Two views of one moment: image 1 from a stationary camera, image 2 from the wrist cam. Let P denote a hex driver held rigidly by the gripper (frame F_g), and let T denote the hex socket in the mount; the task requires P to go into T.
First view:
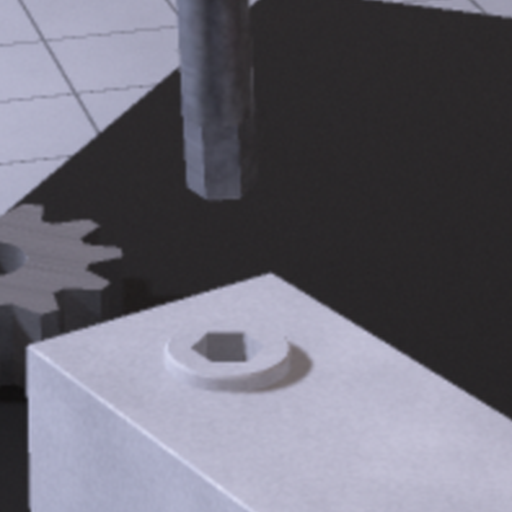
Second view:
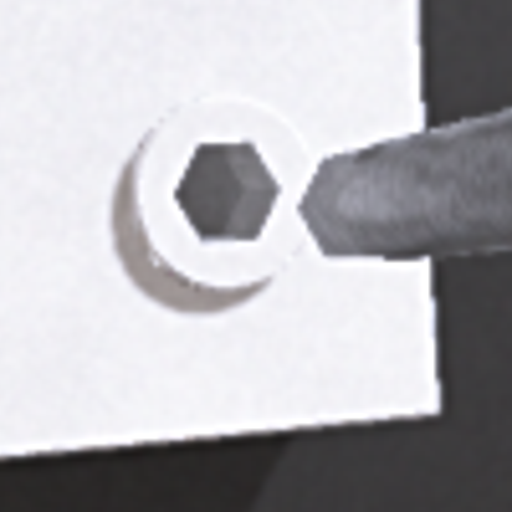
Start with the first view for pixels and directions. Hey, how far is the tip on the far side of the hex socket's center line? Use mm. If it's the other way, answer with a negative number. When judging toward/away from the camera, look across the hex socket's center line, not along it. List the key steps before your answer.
The first view: tip at x=222, y=187, hex socket at x=227, y=346
The second view: tip at x=349, y=208, hex socket at x=227, y=193
Let g be the gap along the axis, d the offset away from the first view's camera, and s the offset to the right in the first view
s ≈ -1.0 mm
In the first view it looks 19.1 mm out along the axis: 0.89 g + 0.46 d = 19.1
In the second view it looks 8.8 mm out along the axis: 0.29 g + 0.83 d - 0.47 s = 8.8
Solving: g = 19.9 mm, d = 3.1 mm
Final answer: 3.1

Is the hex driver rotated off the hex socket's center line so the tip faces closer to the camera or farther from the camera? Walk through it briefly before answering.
Tip at x=222, y=187
20 mm back along its center line: x=214, y=33
If it were straight, that would be at x=225, y=30
The difference has a component of 2.7 px closer to the camera
At about 3.1 px/mm, that's 2.7 / 3.1 = 0.9 mm
Its back end leans asin(0.9 / 20) = 3° that way, so its tip points farther from the camera
Final answer: farther

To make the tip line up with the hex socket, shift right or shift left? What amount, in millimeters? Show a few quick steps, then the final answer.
Tip at x=222, y=187, hex socket at x=227, y=346
Gap along the axis ≈ 19.9 mm
Pushed straight in, it lands at x=220, y=335
Its miss has a component of 7.9 px left
Scale that way ≈ 8.23 px/mm
Offset = 7.9 / 8.23 = 1.0 mm
Final answer: 1.0 mm right

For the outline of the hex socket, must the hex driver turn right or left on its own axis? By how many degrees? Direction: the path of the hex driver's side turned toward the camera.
3 degrees right

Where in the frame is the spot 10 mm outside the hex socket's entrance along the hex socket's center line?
x=229, y=273

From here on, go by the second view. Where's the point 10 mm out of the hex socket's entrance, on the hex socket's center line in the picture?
x=265, y=194

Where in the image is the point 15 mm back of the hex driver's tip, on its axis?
x=423, y=195

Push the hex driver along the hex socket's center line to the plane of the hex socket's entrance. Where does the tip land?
x=265, y=203

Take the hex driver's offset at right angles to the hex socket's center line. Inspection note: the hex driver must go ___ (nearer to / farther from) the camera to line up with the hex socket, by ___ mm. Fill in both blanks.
Nearer to, 3.2 mm
